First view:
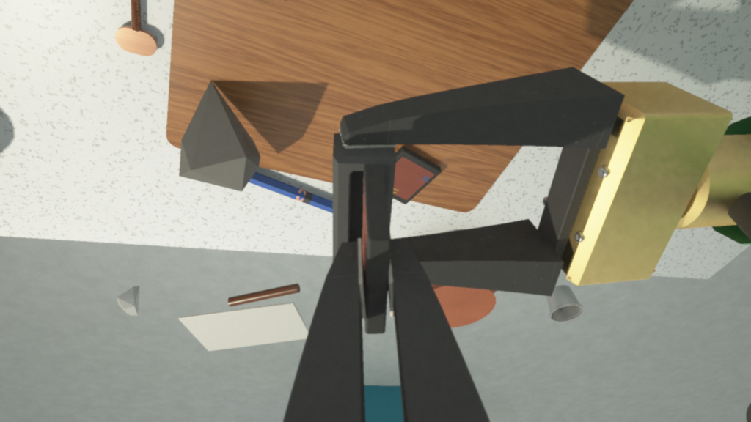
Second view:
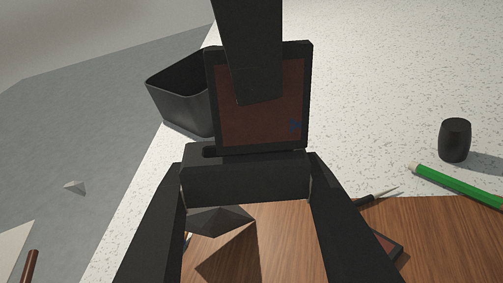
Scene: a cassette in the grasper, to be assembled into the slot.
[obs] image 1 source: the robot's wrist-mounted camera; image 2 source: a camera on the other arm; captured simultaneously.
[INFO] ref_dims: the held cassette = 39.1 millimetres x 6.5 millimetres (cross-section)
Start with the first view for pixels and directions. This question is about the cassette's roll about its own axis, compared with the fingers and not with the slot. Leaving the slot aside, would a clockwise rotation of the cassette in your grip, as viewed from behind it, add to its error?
Yes
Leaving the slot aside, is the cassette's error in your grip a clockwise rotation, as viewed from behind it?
Yes
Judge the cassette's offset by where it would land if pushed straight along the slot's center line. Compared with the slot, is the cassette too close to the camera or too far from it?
Too close
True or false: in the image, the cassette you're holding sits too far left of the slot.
False
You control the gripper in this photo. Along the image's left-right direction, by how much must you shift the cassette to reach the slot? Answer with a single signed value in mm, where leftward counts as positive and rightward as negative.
+4.4 mm
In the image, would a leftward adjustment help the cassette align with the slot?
Yes
